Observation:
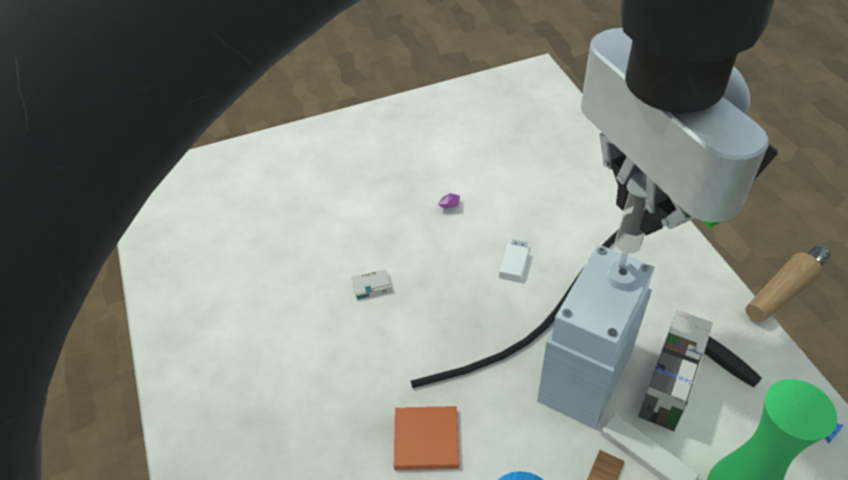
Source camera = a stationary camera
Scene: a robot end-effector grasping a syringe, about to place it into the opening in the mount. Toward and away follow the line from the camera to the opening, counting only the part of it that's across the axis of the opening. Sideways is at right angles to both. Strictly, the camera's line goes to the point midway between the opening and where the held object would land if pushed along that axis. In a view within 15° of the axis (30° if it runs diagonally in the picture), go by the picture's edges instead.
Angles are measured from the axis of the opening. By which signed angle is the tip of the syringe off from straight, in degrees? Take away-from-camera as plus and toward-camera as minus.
-6°

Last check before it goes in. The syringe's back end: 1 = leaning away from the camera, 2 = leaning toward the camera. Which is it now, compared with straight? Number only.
1

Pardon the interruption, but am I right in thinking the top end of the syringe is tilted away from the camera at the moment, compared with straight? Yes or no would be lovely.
Yes

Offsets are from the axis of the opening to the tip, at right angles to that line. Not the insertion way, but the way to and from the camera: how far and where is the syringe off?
3 mm too far from the camera

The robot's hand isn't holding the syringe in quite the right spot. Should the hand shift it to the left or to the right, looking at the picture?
It should shift it to the right.

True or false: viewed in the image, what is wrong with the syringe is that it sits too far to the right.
False

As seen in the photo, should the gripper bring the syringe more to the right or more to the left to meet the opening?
It should bring it more to the right.

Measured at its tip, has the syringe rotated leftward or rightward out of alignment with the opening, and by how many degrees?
Leftward, 2°
